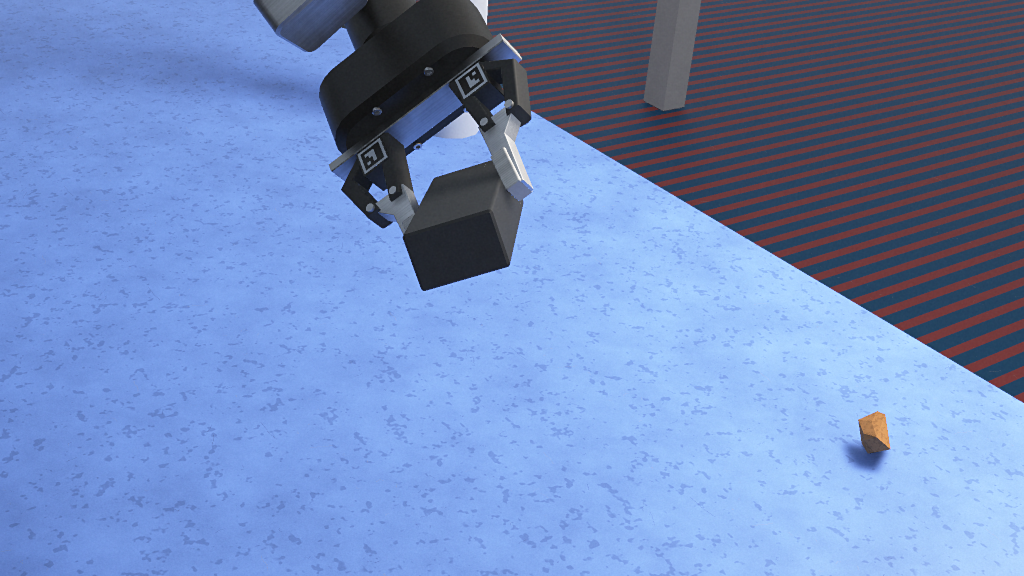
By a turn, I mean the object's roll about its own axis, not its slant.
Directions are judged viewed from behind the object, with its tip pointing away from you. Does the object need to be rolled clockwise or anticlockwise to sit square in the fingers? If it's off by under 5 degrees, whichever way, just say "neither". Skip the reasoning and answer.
Clockwise

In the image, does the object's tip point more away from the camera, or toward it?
Toward

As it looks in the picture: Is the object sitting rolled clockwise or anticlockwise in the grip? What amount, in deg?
Clockwise, 19.3 degrees
